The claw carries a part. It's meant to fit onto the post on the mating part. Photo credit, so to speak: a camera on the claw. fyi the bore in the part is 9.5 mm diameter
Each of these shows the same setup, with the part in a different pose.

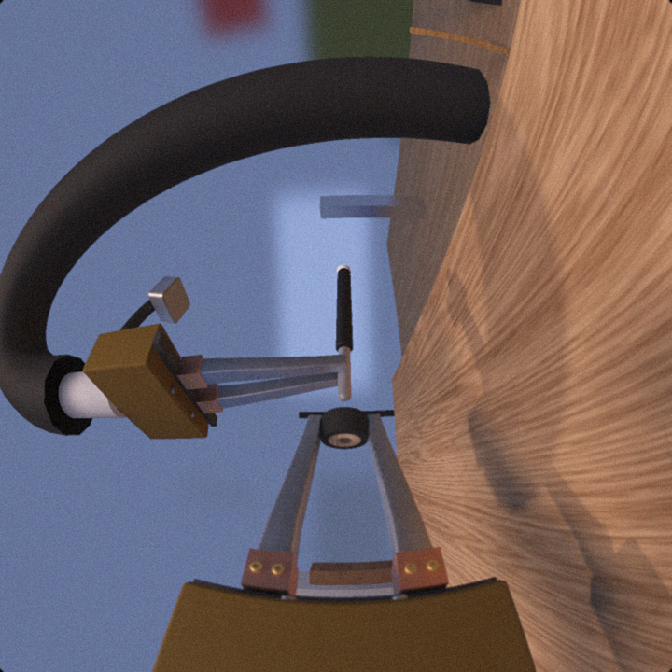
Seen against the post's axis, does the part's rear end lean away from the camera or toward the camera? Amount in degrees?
0°
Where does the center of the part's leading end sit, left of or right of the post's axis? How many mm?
0 mm
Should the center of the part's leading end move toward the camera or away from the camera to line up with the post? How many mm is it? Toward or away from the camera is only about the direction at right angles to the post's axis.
0 mm
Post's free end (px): (344, 399)
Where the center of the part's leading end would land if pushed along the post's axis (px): (344, 399)

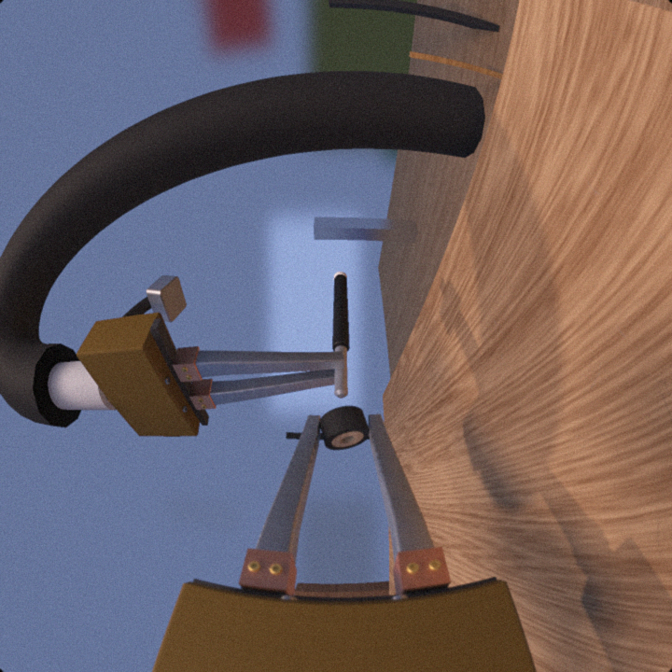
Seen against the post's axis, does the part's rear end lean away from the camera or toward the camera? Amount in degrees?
3° away
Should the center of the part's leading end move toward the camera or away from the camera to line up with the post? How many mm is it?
4 mm toward
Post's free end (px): (341, 396)
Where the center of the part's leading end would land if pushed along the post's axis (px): (341, 399)

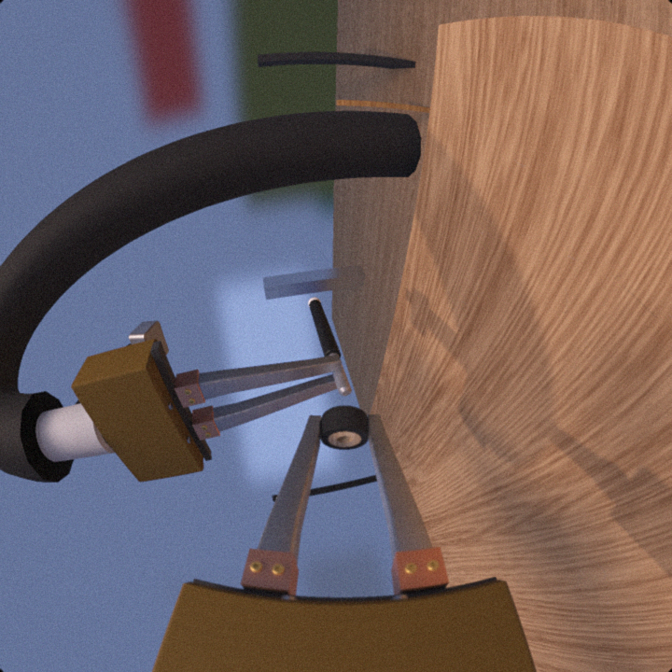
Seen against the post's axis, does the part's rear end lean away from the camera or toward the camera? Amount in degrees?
8° away
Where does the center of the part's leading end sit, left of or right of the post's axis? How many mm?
6 mm left
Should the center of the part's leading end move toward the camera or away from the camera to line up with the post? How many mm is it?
2 mm toward
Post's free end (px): (345, 393)
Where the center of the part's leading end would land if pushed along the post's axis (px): (338, 398)

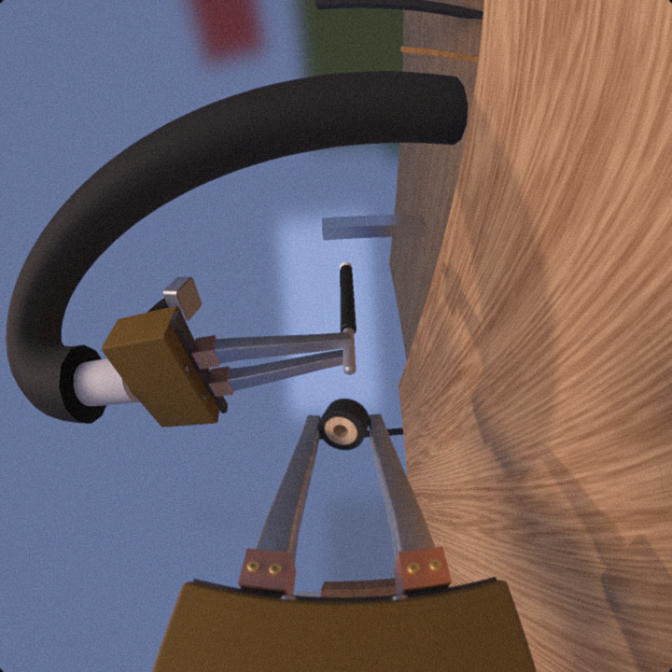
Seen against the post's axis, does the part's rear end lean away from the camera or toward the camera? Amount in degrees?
26° toward
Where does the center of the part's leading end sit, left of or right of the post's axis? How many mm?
2 mm left
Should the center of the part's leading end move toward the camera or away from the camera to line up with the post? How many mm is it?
5 mm toward
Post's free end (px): (349, 372)
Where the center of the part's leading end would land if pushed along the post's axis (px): (346, 377)

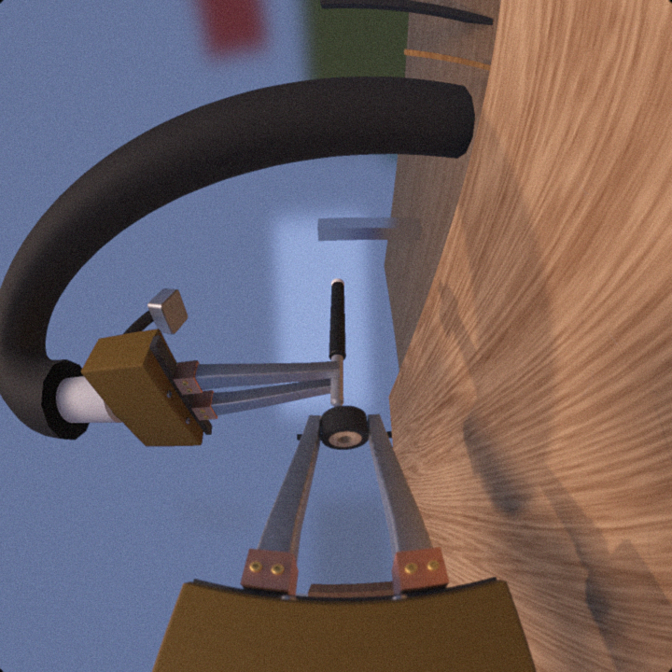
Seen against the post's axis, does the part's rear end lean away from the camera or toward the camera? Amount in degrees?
0°
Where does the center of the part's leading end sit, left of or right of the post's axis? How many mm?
5 mm right
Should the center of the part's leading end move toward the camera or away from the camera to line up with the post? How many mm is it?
3 mm away
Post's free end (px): (336, 405)
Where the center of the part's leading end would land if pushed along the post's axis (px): (343, 402)

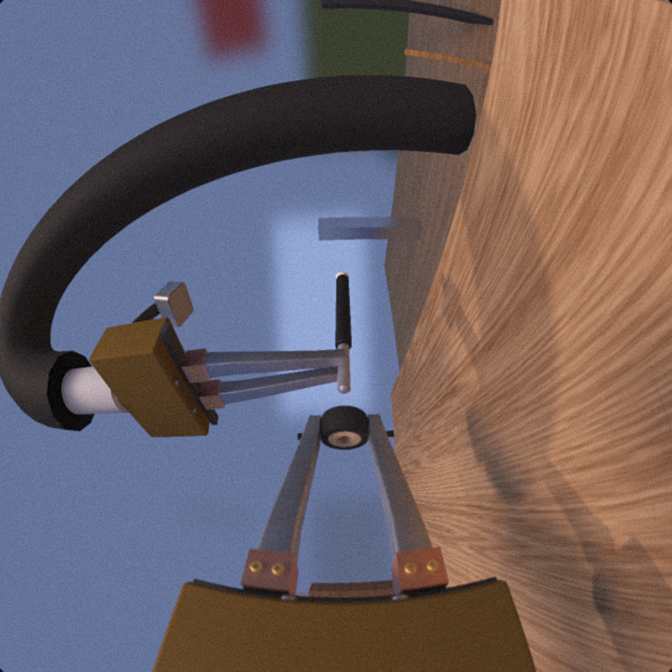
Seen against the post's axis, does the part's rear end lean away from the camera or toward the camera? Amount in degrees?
0°
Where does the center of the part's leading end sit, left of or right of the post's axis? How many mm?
0 mm
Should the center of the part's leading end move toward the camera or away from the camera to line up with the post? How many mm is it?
0 mm
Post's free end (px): (344, 391)
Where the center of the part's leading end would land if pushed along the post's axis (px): (344, 391)

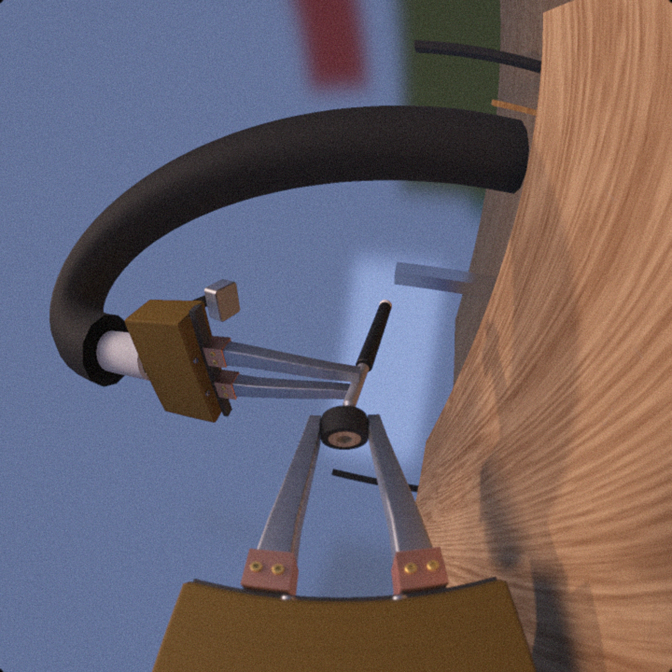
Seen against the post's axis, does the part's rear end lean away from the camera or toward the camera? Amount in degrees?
5° away
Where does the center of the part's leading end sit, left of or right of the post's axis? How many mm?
0 mm
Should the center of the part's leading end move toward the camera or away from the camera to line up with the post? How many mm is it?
0 mm
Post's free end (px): (348, 407)
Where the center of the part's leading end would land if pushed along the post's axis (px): (348, 407)
